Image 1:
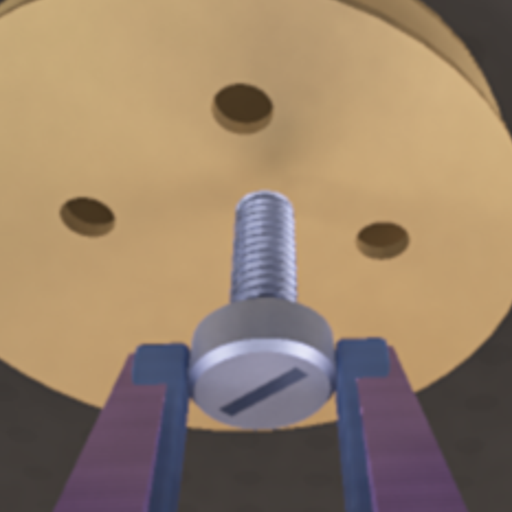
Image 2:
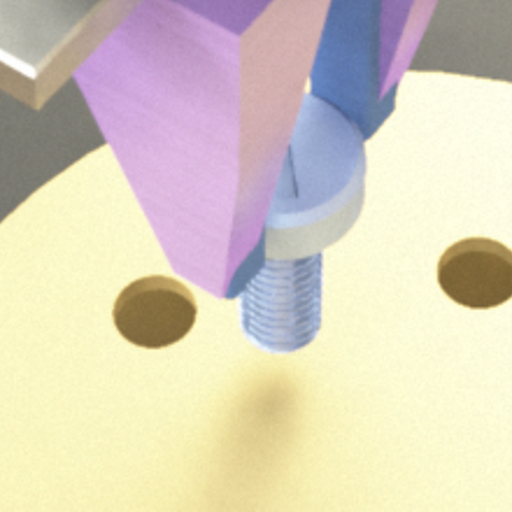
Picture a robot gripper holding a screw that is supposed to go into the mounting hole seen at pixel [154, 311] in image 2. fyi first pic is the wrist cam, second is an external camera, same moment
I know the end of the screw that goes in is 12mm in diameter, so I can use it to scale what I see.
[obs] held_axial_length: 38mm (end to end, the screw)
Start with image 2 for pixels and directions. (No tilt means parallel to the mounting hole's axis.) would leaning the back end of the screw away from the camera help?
no
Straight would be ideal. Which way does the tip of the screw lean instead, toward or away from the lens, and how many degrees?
Toward the lens, 2.8°
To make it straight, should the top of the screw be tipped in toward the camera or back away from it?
It should be tipped 2.8 degrees in toward the camera.
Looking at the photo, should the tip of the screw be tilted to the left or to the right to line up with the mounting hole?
To the right.
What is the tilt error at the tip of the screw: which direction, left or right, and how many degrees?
Left, 2.8°
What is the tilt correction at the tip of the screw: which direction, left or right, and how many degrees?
Right, 2.8°
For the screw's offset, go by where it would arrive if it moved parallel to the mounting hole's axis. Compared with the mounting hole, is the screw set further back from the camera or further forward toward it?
Further forward
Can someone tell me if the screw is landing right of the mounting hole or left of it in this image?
It's landing right of it.
